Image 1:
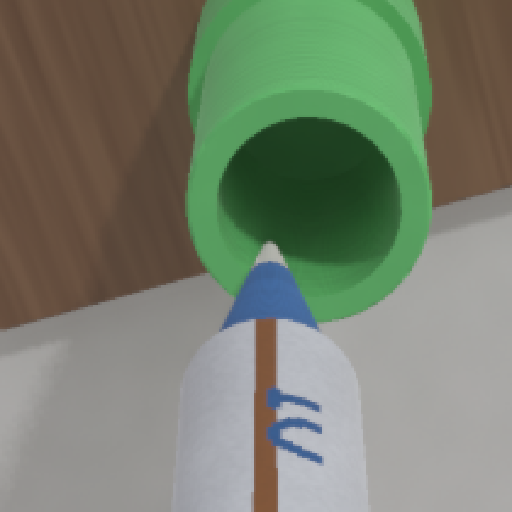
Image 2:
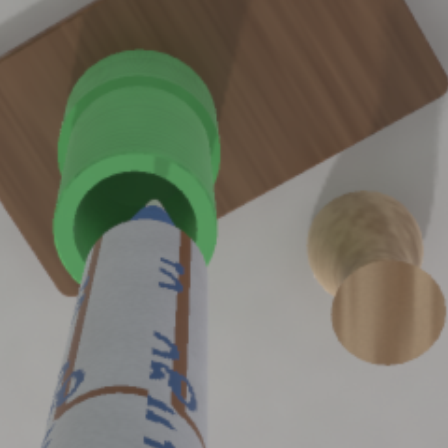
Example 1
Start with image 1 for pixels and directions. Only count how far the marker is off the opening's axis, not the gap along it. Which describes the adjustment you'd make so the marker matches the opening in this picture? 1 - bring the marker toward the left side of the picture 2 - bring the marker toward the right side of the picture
2

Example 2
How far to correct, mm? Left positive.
-4 mm

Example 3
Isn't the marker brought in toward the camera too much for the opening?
No

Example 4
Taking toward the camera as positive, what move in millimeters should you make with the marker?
4 mm

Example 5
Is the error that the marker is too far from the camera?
Yes

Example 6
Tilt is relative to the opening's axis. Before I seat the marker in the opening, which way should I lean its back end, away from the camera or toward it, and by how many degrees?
Toward the camera, by 3 degrees.

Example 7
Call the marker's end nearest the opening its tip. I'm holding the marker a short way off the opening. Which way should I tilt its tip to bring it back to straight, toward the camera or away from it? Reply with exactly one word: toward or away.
away

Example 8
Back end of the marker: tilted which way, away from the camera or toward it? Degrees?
Away from the camera, 3°
